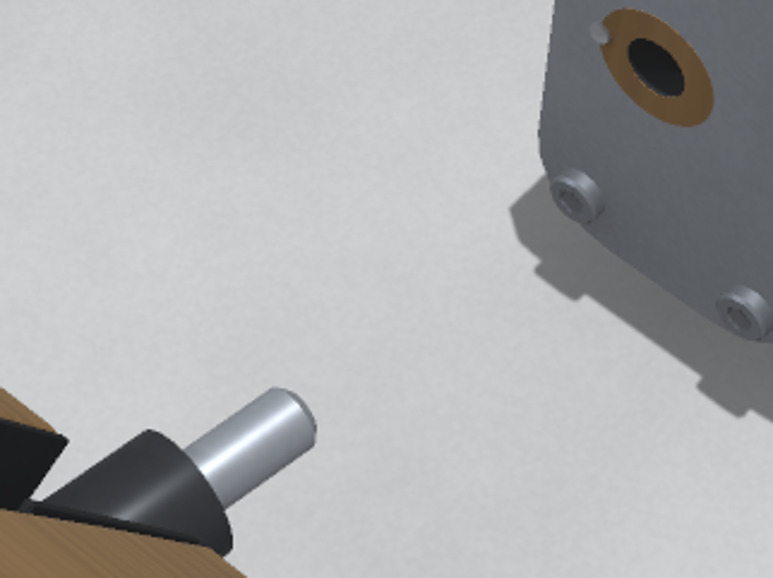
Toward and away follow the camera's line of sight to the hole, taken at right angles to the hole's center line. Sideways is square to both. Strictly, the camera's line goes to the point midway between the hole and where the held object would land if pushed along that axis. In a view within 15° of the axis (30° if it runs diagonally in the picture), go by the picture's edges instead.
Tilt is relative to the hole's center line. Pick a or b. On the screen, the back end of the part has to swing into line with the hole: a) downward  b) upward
a

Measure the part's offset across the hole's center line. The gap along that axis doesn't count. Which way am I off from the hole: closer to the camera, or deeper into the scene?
Deeper into the scene.

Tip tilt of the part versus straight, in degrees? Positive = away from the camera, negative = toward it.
-3°

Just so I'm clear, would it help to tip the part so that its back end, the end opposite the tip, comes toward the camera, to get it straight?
Yes

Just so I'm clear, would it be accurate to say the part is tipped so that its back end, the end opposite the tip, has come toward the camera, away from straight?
No
